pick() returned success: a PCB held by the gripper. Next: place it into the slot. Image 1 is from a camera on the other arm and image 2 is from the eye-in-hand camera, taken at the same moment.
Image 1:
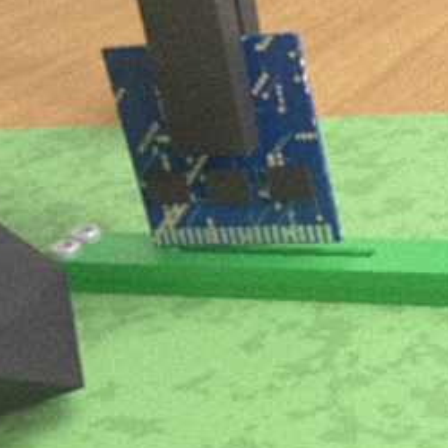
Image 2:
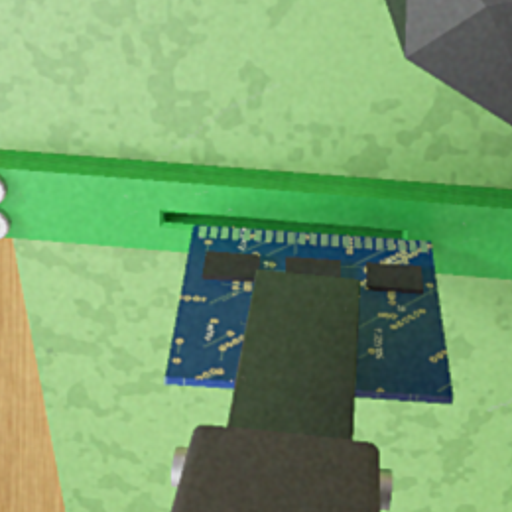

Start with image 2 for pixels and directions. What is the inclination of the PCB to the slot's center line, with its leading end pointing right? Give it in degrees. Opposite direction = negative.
-3
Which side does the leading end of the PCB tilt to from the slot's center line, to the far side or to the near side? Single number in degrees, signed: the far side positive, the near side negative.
0
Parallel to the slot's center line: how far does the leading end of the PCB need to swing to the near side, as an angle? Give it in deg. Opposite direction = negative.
0
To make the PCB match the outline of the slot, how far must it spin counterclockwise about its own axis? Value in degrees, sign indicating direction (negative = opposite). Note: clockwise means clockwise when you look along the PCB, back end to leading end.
+1
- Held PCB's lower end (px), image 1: [246, 243]
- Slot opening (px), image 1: [270, 250]
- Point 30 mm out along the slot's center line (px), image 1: [245, 112]
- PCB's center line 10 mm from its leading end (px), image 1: [235, 199]
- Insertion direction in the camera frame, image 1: [0.11, 0.92, 0.39]
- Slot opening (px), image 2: [282, 228]
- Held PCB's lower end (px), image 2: [311, 236]
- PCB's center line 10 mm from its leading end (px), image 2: [310, 266]
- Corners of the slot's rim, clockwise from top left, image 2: [163, 213], [403, 232], [402, 244], [163, 224]
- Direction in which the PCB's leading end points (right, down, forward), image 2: [0.05, -0.54, 0.84]
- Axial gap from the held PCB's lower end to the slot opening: 1.3 mm
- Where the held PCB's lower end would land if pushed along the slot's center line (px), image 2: [311, 232]
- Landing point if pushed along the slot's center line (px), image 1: [247, 249]
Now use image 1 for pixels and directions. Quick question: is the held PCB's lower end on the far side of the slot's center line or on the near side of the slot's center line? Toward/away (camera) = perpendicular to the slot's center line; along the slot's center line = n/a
Far side
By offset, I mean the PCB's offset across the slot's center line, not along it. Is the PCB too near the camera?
No
